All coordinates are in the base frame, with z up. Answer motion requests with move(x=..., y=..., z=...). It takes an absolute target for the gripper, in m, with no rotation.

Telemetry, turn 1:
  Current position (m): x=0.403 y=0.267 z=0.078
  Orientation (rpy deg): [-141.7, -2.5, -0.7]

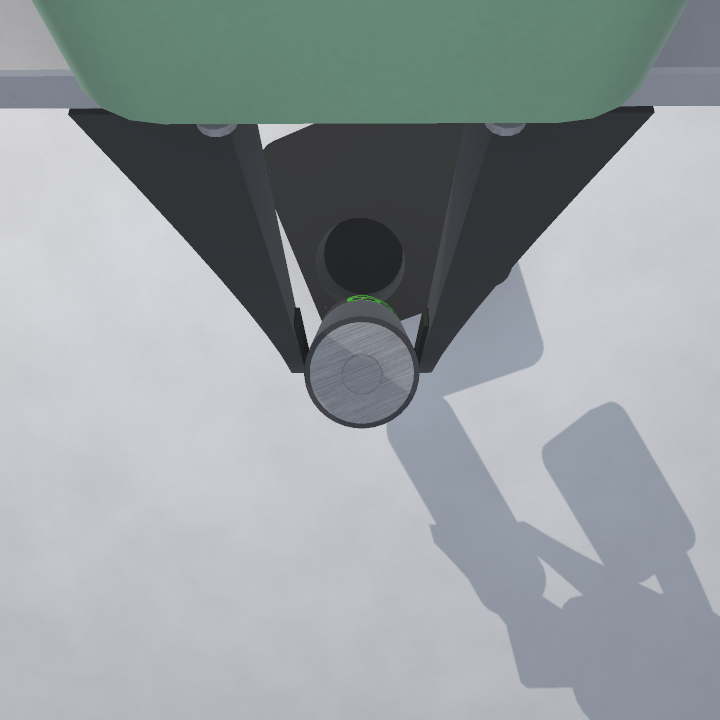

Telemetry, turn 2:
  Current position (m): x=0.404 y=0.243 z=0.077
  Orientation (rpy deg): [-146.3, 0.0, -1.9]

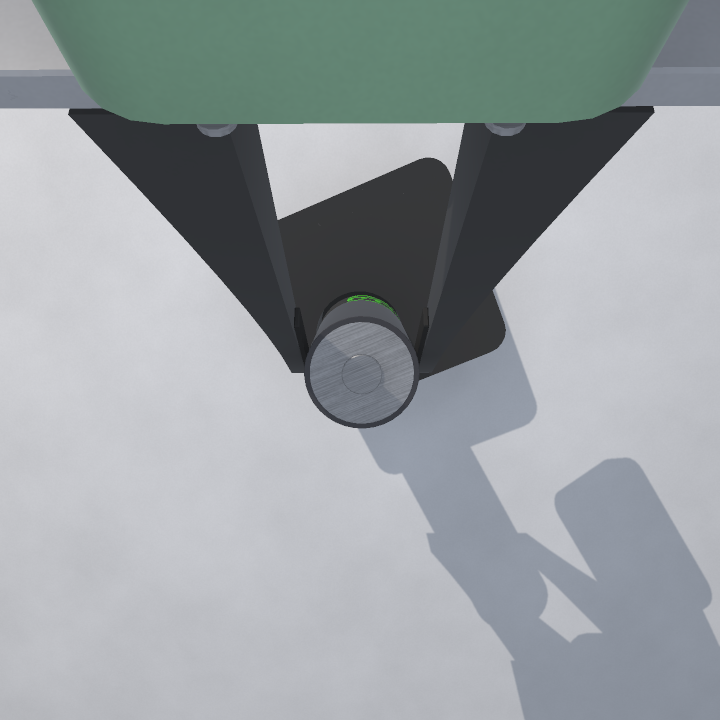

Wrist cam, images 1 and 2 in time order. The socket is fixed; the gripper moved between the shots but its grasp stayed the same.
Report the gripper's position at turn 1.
x=0.403 y=0.267 z=0.078
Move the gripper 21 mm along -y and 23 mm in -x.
move(x=0.381, y=0.222, z=0.077)
